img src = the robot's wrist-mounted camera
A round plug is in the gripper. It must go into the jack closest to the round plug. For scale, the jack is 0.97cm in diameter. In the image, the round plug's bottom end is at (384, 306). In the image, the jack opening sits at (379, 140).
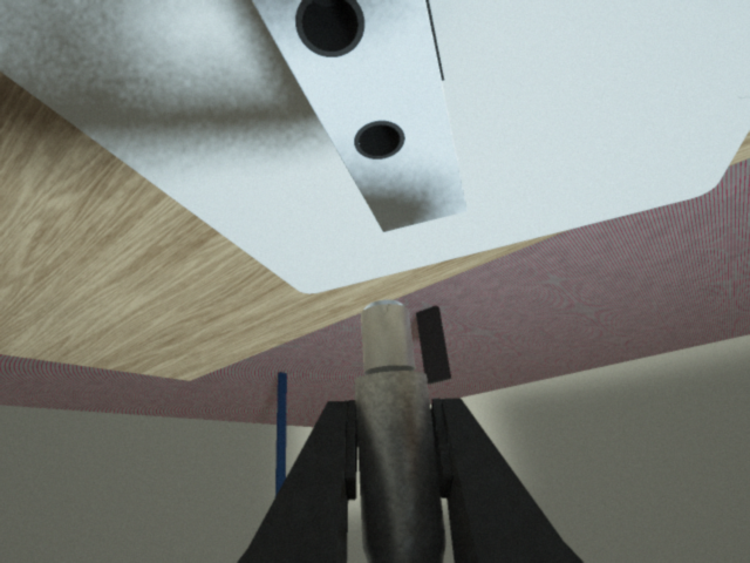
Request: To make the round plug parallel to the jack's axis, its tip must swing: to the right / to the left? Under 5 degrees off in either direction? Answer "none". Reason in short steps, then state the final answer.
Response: Tip at (384, 306)
30 mm back along its center line: (398, 477)
If it were straight, that would be at (402, 476)
The difference has a component of 3.6 px to the left
At about 6.15 px/mm, that's 3.6 / 6.15 = 0.6 mm
Its tail end leans asin(0.6 / 30) = 1° that way, so its tip points to the right
Answer: none
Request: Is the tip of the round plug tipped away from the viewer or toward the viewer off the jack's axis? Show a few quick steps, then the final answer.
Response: If it were straight, the round plug would be seen about 67° from end-on
It's seen about 69° from end-on
Its tail end leans 69 - 67 = 2° away from the viewer, so its tip points toward the viewer
Answer: Toward
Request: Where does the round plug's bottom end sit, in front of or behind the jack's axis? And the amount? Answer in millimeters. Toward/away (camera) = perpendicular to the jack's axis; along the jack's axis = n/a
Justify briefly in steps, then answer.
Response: Tip at (384, 306), jack at (379, 140)
Gap along the axis ≈ 40.2 mm
Pushed straight in, it lands at (368, 150)
Its miss has a component of 8.4 px away from the viewer
Scale that way ≈ 3.16 px/mm
Offset = 8.4 / 3.16 = 2.7 mm
Answer: Behind, 2.7 mm
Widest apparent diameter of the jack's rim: 42 px
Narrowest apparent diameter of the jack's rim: 31 px
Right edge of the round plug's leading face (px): (401, 304)
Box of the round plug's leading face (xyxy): [367, 299, 400, 311]
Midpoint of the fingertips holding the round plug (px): (393, 409)
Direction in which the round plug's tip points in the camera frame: [-0.07, -0.91, 0.41]
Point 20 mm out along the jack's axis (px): (388, 211)
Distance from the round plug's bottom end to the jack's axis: 3.9 mm
